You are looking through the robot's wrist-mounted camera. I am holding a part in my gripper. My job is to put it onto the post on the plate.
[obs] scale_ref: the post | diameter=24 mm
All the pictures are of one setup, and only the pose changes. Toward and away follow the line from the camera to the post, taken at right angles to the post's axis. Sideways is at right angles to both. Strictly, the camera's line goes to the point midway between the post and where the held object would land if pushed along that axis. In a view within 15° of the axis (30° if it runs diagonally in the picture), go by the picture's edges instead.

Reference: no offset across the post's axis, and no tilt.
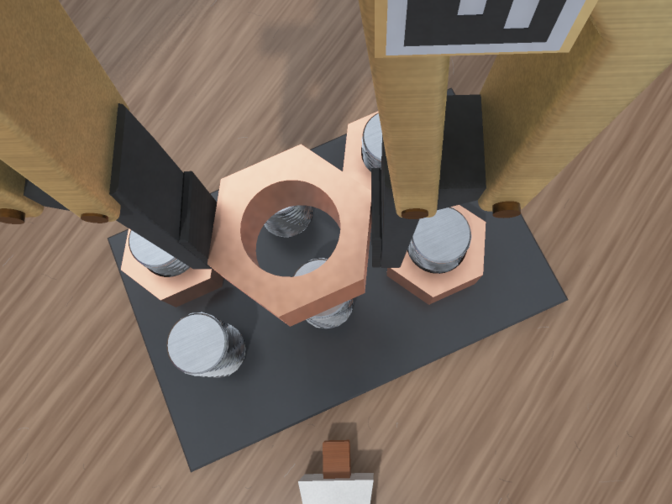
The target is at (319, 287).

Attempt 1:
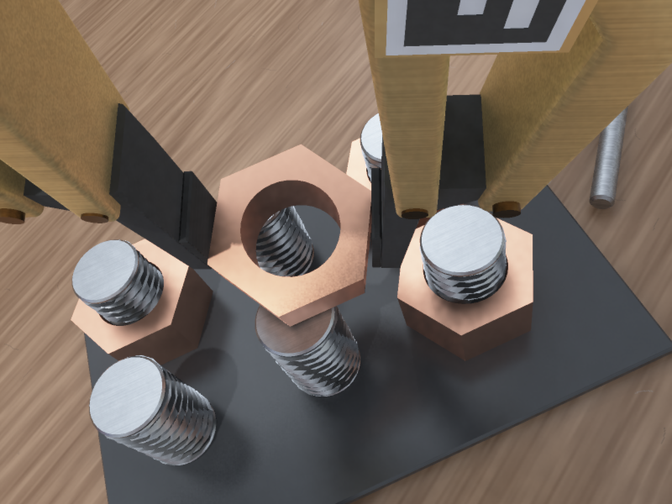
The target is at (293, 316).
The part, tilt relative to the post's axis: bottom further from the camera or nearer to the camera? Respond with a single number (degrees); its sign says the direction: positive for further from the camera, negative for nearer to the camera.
20
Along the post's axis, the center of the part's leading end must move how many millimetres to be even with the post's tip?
7 mm

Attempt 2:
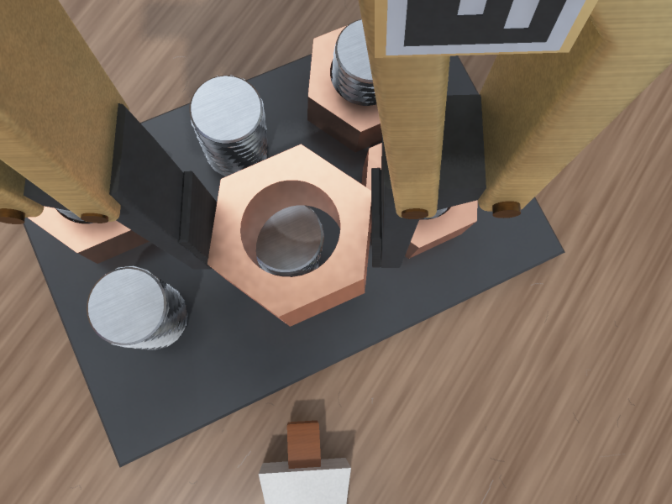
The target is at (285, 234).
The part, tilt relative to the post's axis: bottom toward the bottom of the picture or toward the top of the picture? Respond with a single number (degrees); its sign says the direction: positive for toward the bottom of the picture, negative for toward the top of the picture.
2
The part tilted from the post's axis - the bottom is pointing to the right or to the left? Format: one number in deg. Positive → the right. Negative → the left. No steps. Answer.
7
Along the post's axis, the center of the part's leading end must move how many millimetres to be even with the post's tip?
Hard to tell from nearly end-on: probably 0 to 19 mm. A side view would settle it.

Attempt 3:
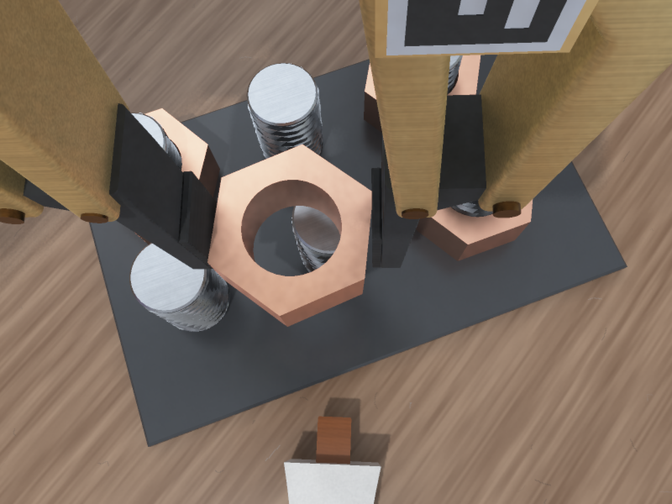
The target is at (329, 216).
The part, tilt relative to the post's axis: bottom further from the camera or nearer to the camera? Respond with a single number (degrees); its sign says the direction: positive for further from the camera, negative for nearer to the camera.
2
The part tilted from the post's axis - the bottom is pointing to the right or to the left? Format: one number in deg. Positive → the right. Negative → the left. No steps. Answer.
0
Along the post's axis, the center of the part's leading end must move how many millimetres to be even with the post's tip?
10 mm

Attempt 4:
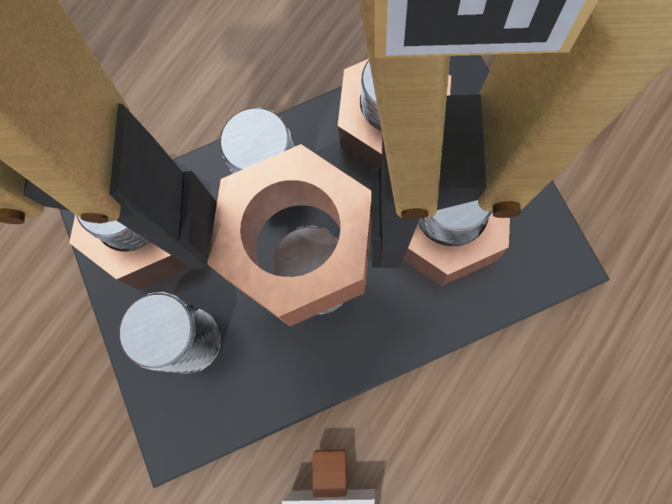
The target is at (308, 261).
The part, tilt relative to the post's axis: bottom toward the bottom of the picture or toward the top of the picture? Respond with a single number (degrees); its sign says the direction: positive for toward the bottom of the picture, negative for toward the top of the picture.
0
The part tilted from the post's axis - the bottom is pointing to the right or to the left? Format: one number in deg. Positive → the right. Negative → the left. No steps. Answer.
0
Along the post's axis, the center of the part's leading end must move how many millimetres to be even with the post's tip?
Hard to tell from nearly end-on: probably 3 to 23 mm. A side view would settle it.

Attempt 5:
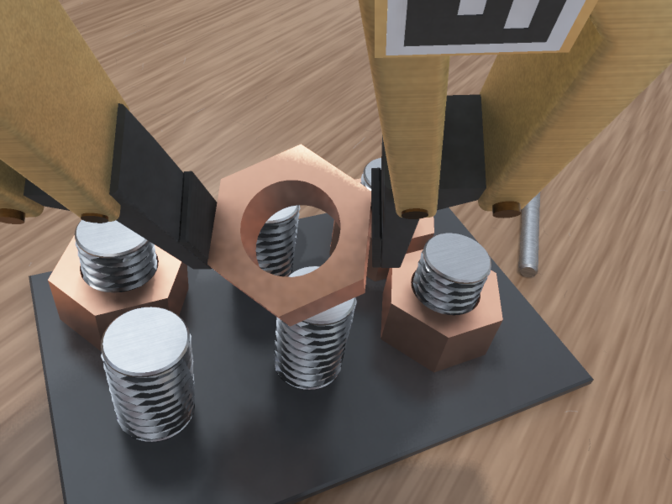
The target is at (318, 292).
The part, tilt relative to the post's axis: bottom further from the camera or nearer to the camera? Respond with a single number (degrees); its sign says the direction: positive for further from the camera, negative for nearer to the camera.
33
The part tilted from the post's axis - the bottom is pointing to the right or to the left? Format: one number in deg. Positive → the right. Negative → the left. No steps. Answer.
8
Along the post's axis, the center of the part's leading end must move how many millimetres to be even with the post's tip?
18 mm

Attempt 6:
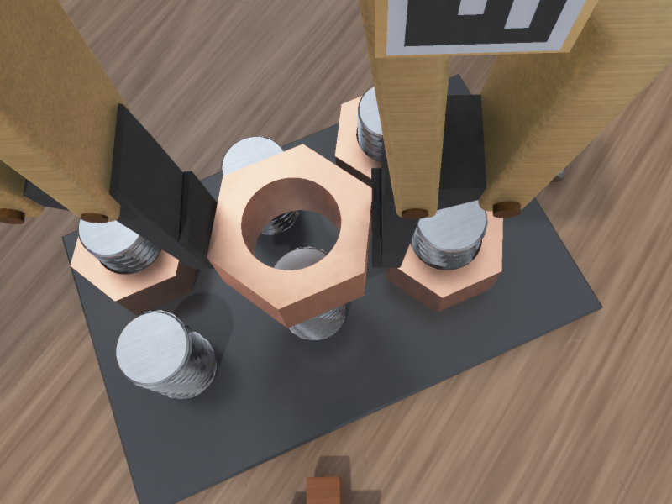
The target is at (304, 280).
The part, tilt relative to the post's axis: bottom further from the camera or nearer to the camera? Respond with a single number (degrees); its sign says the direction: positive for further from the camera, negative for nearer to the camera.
0
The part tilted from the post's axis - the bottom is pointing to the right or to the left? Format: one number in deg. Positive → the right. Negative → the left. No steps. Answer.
-1
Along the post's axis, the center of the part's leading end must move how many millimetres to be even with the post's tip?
22 mm

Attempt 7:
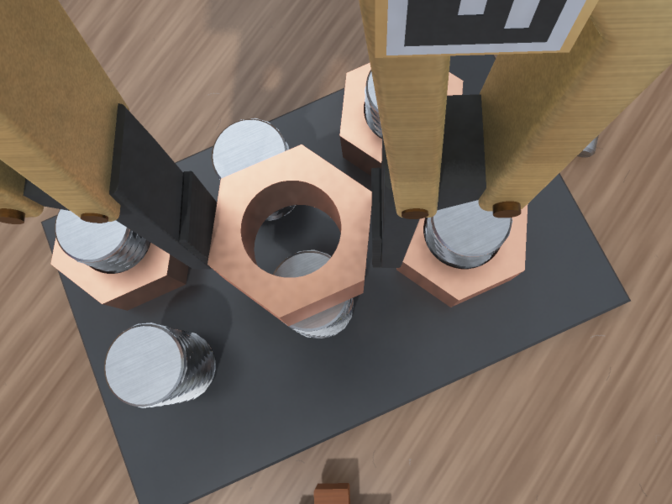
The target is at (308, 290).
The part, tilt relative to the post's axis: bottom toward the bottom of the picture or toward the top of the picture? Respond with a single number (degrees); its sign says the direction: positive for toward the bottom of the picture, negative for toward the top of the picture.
2
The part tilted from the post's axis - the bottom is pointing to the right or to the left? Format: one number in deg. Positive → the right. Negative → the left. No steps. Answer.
-2
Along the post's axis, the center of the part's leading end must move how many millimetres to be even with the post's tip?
Hard to tell from nearly end-on: probably 0 to 10 mm. A side view would settle it.
